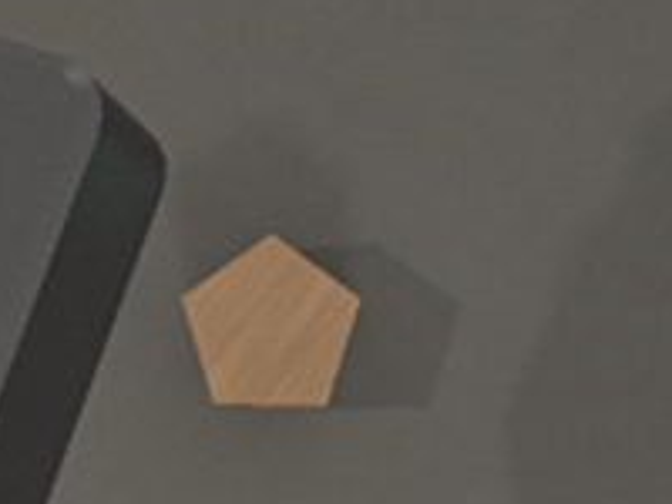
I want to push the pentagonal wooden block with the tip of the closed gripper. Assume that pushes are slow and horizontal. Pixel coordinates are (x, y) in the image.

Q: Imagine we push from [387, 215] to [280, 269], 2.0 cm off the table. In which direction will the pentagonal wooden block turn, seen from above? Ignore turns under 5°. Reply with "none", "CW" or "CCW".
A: CCW
